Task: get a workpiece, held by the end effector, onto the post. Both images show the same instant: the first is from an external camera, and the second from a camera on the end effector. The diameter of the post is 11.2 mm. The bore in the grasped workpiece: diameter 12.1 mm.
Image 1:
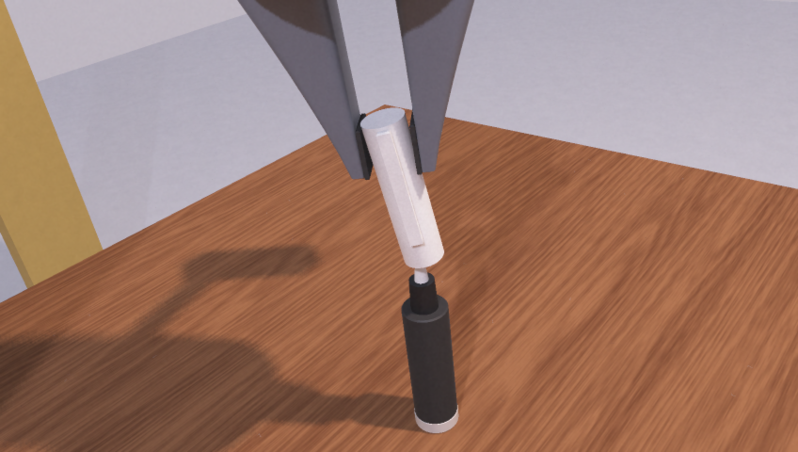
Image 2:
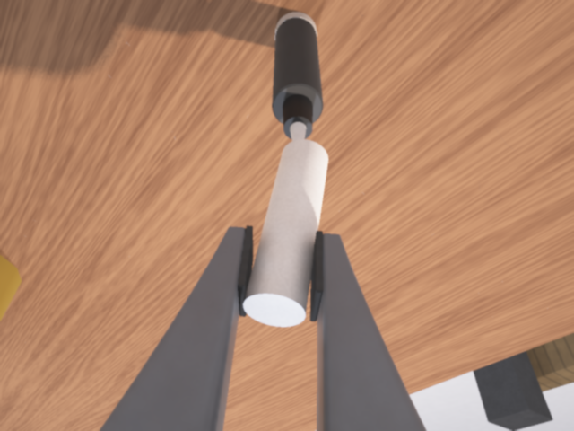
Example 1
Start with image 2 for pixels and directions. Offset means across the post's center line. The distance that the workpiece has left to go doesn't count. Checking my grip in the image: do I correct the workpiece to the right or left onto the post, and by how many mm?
Left, 2.0 mm

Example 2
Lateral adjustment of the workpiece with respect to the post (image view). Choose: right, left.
Left

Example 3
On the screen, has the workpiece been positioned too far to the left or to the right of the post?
It has been positioned too far to the right.

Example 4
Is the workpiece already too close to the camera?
No

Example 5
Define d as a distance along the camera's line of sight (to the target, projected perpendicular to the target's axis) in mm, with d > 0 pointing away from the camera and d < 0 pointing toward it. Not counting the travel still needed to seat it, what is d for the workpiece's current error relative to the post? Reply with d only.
2.6

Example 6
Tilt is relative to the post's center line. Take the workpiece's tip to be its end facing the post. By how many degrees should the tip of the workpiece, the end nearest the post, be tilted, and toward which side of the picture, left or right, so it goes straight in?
9° to the left

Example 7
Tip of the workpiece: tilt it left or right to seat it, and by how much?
Left by 9°

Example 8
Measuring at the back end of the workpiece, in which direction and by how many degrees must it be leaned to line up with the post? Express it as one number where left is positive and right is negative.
-9°
